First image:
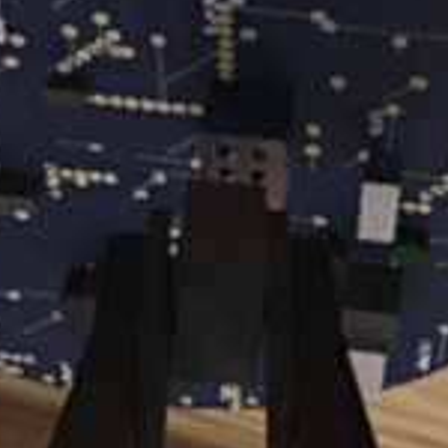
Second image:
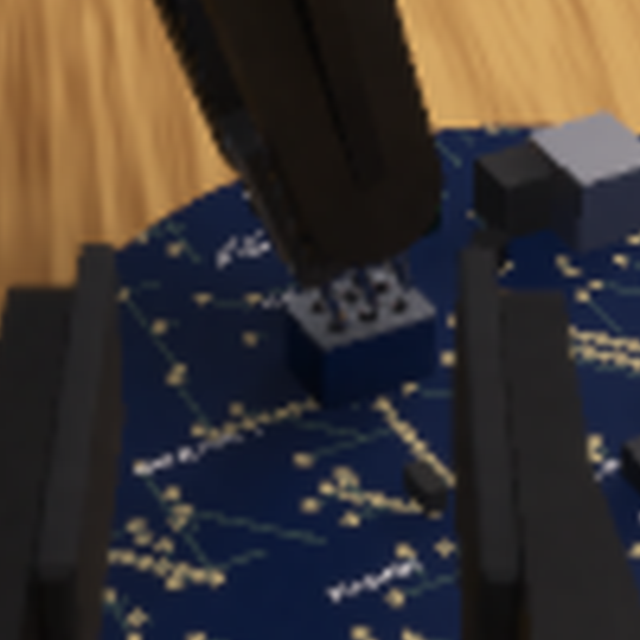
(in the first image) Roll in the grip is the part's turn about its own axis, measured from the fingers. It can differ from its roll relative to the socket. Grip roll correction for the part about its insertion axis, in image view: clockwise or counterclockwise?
counterclockwise
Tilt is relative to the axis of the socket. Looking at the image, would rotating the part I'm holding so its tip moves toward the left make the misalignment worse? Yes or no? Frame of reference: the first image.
Yes
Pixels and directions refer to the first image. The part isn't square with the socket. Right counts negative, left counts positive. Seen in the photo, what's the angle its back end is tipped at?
-6°
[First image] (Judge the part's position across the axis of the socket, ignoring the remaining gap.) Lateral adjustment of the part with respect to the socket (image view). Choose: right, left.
Right
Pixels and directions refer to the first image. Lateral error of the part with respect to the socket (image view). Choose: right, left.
Left
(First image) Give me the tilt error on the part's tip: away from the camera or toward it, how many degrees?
Away from the camera, 20°
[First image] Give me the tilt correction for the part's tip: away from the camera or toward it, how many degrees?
Toward the camera, 20°
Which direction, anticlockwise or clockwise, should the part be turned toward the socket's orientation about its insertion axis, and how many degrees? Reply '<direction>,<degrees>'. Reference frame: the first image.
anticlockwise,6
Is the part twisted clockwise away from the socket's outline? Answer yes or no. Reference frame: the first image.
Yes
